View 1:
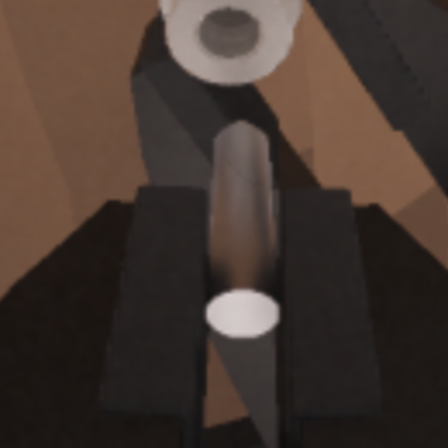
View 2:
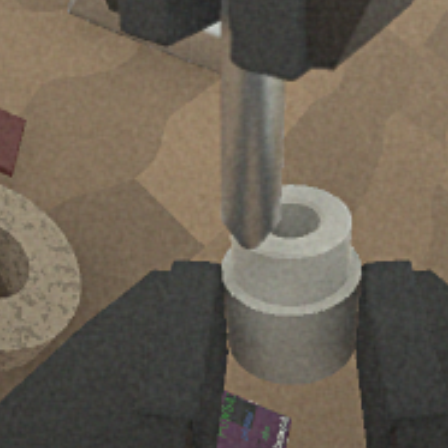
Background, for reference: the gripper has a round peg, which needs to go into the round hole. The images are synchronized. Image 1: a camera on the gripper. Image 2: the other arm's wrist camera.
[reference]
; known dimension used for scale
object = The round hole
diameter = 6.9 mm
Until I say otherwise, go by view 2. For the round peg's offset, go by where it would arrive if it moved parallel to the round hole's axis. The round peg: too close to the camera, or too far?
Too close
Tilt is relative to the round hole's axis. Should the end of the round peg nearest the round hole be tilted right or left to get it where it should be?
right
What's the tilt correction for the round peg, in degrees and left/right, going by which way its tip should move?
3° right
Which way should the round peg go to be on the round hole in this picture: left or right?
right
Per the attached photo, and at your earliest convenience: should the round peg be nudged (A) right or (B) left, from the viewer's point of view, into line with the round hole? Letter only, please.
A
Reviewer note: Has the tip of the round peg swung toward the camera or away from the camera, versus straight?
The tip has swung 3° toward the camera.
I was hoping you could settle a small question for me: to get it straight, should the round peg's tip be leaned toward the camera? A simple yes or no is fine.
No
